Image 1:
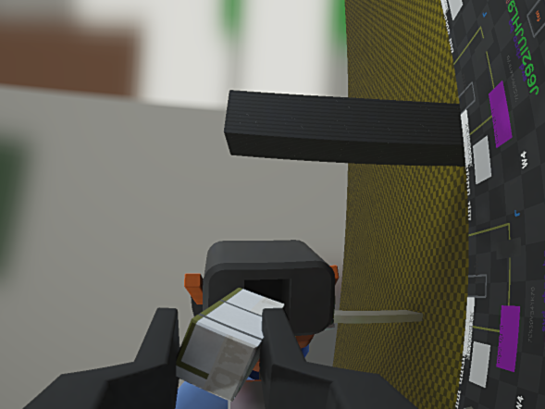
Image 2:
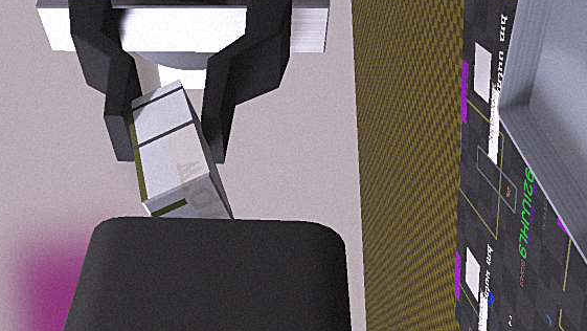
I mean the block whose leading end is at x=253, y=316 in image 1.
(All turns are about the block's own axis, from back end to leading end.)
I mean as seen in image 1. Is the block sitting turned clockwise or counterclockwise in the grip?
clockwise
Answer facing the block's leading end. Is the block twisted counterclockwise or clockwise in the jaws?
counterclockwise
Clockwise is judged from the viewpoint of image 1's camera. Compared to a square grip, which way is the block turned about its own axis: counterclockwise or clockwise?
clockwise
